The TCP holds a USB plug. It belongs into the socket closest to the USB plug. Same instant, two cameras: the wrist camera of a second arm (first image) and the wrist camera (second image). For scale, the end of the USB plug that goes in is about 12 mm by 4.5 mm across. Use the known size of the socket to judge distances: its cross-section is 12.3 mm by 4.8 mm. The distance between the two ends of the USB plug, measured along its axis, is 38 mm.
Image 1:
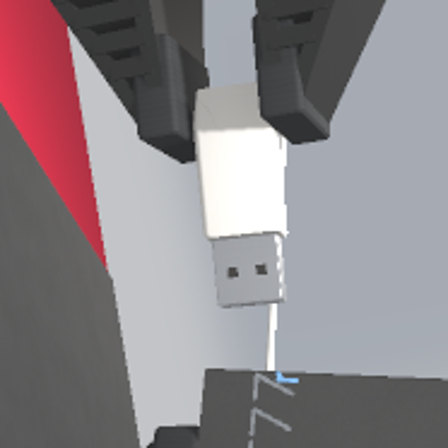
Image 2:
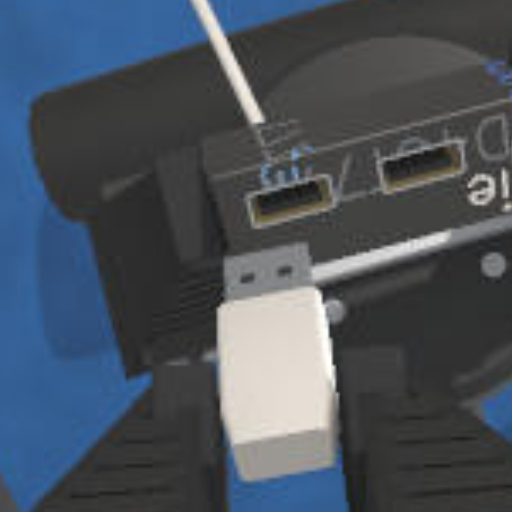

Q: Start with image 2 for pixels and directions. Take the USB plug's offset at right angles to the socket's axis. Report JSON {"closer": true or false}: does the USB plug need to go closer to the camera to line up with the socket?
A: {"closer": true}

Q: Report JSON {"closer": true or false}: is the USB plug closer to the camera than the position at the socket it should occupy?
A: {"closer": false}

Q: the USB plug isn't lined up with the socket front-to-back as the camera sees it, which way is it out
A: back, away from the camera

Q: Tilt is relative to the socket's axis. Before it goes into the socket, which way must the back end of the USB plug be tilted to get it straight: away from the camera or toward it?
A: The back end must be tilted 11° toward the camera.

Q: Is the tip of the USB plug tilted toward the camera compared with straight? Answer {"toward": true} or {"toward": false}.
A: {"toward": true}

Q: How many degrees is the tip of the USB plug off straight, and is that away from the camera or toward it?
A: 11°, toward the camera

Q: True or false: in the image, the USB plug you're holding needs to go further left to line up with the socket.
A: False

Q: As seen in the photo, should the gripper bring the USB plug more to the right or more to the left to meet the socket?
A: It should bring it more to the right.

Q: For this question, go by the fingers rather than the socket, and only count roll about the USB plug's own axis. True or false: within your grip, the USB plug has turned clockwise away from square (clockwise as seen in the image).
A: False

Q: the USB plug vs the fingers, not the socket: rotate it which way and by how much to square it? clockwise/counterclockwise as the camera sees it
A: clockwise, 8°

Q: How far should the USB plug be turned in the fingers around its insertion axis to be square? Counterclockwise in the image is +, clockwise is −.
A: -8°

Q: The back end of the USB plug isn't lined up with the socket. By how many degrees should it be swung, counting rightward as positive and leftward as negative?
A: +9°

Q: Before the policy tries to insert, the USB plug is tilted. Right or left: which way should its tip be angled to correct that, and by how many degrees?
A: Left, 9 degrees

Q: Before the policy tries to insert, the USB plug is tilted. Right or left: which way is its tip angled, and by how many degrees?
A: Right, 9 degrees
